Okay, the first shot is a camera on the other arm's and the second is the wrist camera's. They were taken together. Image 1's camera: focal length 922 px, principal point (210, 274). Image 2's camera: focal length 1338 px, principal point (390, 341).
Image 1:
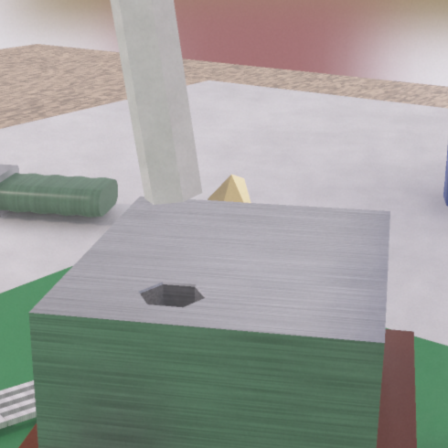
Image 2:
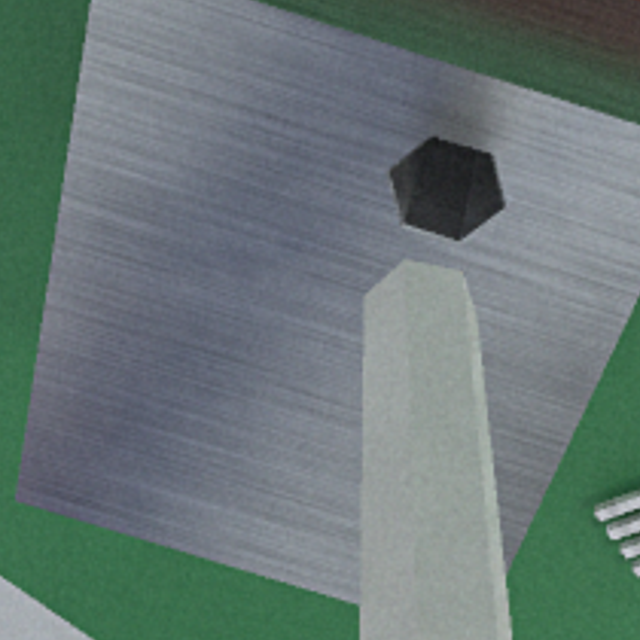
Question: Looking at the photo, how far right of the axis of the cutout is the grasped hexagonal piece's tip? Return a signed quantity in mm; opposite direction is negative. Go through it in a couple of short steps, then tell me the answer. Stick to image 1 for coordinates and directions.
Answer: Tip at (173, 195), cutout at (172, 294)
Gap along the axis ≈ 17.6 mm
Pushed straight in, it lands at (174, 289)
Its miss has a component of 1.8 px right
Scale that way ≈ 5.59 px/mm
Offset = 1.8 / 5.59 = 0.3 mm
Final answer: 0.3
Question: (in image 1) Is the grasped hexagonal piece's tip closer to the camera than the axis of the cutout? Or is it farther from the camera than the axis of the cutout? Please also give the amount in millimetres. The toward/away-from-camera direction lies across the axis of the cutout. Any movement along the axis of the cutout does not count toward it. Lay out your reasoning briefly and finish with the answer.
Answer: Image 1: tip at (173, 195), cutout at (172, 294)
Image 2: tip at (420, 306), cutout at (446, 191)
Let g be the gap along the axis, d the offset away from image 1's camera, and s the offset to the right in image 1
s ≈ 0.3 mm
In image 1 it looks 17.1 mm out along the axis: 0.93 g + 0.38 d = 17.1
In image 2 it looks 10.4 mm out along the axis: 0.48 g + 0.87 d + 0.11 s = 10.4
Solving: g = 17.5 mm, d = 2.3 mm
Final answer: Farther, 2.3 mm
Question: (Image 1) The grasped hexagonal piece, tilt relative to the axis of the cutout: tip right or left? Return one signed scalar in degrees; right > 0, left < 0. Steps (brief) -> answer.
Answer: Tip at (173, 195)
20 mm back along its center line: (154, 80)
If it were straight, that would be at (172, 79)
The difference has a component of 17.6 px left
At about 6.05 px/mm, that's 17.6 / 6.05 = 2.9 mm
Its back end leans asin(2.9 / 20) = 8° that way, so its tip points right
Final answer: 8
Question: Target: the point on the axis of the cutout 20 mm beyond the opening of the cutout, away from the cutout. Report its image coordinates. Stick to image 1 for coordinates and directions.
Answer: (171, 185)
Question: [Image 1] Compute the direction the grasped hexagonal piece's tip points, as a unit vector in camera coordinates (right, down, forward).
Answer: [0.14, 0.92, 0.35]
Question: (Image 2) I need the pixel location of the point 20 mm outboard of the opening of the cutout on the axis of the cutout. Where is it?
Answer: (422, 301)
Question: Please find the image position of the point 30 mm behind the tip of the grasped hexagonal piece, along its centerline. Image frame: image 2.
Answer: (432, 544)
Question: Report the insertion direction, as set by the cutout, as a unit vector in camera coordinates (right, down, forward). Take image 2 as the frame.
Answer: [0.14, -0.56, 0.82]
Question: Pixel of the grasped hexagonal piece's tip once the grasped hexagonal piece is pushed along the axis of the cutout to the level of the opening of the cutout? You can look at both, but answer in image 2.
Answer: (441, 210)
